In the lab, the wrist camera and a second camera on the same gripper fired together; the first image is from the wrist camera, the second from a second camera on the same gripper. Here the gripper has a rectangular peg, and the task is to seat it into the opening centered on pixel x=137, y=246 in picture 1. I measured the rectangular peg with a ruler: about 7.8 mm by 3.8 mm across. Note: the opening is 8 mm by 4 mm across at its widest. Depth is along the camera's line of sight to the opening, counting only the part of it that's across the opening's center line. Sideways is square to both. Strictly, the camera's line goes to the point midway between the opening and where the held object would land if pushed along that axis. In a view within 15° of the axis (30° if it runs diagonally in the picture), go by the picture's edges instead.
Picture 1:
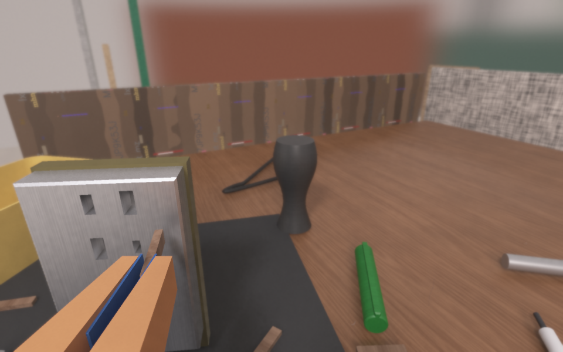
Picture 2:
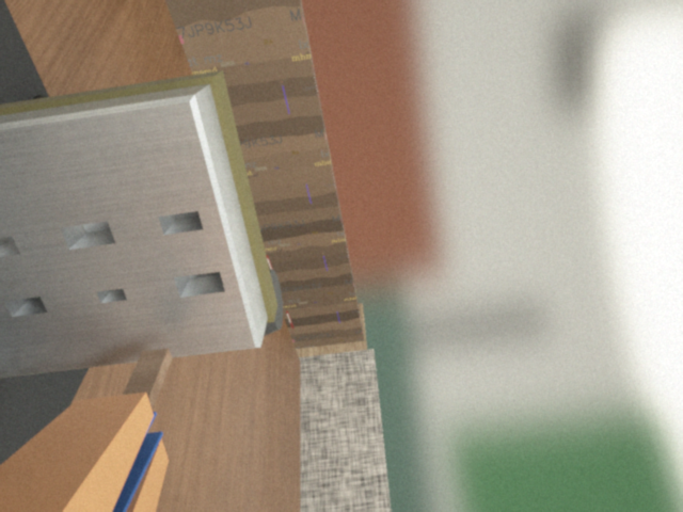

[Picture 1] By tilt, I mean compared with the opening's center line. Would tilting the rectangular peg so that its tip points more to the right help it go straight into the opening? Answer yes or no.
yes
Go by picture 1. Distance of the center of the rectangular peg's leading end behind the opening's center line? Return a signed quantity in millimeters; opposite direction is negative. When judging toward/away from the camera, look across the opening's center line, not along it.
-18.5
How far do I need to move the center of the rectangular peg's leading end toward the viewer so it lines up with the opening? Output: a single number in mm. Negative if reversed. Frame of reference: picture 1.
-18.5
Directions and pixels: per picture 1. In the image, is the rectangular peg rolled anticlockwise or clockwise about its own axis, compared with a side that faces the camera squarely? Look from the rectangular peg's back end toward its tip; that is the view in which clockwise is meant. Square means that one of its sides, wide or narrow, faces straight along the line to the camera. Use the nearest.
Anticlockwise
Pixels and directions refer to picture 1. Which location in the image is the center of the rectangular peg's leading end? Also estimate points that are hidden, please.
(160, 235)
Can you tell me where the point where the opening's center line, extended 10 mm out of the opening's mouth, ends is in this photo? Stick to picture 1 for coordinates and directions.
(130, 258)
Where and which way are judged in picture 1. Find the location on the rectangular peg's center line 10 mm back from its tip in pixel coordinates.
(156, 247)
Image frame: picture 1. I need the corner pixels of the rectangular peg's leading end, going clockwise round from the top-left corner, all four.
(155, 229), (162, 228), (165, 241), (157, 242)
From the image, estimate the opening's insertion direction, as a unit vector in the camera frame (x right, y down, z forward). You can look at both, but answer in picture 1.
[-0.09, -0.36, 0.93]
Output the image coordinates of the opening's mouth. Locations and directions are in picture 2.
(111, 295)
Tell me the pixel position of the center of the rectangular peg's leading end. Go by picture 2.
(157, 353)
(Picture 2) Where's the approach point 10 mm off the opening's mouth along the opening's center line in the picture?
(97, 314)
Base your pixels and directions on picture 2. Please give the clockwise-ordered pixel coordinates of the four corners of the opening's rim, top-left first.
(96, 291), (122, 288), (127, 299), (101, 303)
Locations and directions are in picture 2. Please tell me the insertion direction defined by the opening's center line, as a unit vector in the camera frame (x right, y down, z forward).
[0.00, -0.45, 0.89]
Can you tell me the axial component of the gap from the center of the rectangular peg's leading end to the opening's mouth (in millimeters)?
8.9 mm
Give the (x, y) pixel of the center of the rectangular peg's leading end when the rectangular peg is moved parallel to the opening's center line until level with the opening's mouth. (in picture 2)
(166, 335)
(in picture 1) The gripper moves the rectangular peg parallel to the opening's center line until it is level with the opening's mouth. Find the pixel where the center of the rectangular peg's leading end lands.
(164, 226)
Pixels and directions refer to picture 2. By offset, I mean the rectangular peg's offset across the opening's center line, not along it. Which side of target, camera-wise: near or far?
Far.
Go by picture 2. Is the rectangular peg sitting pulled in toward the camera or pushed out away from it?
Pushed out away from the camera, 3.6 mm.
